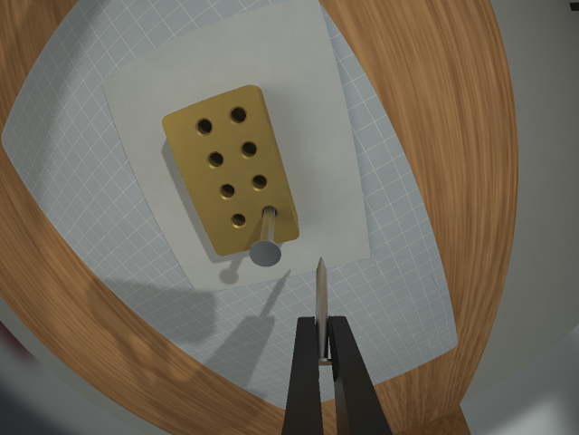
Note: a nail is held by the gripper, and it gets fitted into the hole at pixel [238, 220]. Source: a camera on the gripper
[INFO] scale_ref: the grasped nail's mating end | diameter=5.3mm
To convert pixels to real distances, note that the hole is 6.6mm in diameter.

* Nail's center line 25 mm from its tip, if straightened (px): (328, 293)
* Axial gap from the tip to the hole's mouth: 9.4 mm
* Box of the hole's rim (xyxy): [231, 214, 245, 226]
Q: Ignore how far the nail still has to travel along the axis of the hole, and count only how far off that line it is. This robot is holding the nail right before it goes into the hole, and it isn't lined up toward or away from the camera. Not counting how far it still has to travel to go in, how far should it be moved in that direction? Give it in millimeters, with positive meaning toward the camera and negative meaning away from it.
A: +13.8 mm
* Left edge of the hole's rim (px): (231, 220)
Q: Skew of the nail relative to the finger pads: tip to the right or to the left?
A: Right
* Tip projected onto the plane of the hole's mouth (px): (318, 246)
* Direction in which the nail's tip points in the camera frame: [0.06, -0.74, 0.67]
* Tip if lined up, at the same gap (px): (235, 230)
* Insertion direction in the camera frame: [-0.02, -0.46, 0.89]
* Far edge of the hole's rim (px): (238, 226)
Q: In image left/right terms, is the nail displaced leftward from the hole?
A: No
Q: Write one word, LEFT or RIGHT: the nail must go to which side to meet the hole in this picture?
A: LEFT
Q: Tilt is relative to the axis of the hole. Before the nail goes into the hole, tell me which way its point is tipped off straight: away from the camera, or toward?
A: Toward
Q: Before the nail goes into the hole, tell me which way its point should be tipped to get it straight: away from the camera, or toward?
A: Away
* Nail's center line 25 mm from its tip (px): (321, 305)
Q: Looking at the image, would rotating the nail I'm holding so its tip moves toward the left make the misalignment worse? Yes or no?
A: No
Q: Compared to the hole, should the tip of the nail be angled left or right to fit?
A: Left.
